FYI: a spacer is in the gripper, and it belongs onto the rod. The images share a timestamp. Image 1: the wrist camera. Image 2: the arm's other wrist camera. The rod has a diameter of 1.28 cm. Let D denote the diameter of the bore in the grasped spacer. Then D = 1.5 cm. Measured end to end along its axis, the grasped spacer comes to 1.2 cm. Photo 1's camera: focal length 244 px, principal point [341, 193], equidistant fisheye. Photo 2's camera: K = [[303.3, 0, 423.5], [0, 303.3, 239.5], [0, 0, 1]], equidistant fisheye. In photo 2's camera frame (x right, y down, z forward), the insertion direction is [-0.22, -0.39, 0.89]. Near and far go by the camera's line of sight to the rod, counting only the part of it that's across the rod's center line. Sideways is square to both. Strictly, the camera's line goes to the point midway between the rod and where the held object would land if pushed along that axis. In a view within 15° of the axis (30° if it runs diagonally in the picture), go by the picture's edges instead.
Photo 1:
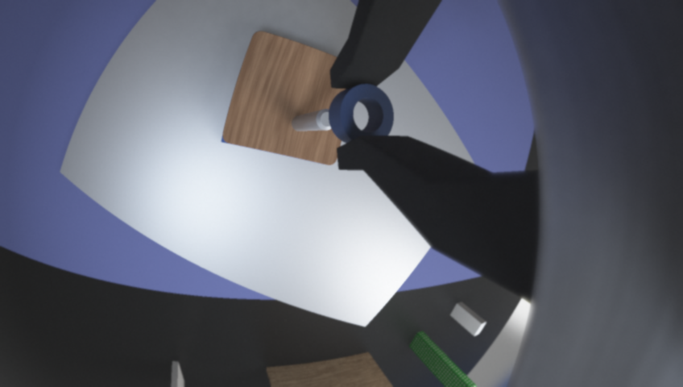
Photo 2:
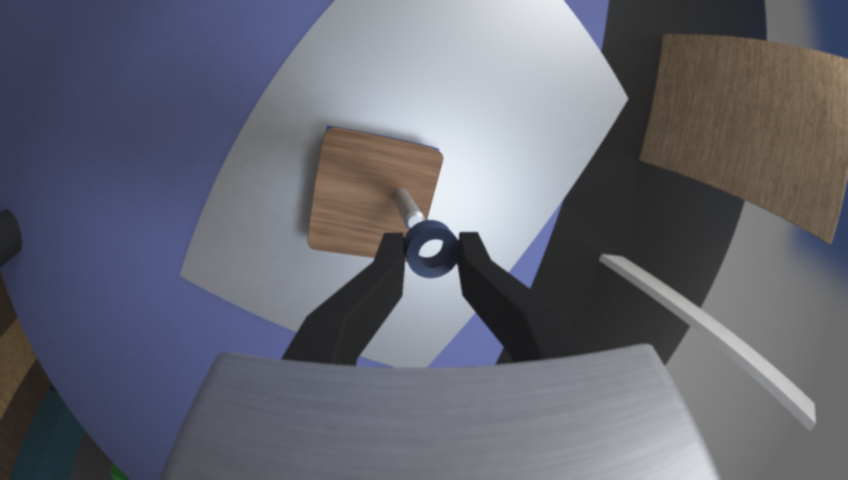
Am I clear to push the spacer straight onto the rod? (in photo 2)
Yes. It's lined up and straight, so guide it straight on.
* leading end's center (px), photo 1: [354, 116]
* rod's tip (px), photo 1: [327, 119]
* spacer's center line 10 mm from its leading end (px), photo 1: [366, 115]
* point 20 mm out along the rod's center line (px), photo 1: [342, 117]
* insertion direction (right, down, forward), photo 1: [-0.43, -0.22, 0.87]
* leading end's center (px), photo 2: [428, 243]
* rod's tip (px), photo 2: [415, 222]
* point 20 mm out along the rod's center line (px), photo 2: [422, 234]
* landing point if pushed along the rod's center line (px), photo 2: [415, 222]
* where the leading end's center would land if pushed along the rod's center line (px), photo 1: [327, 119]
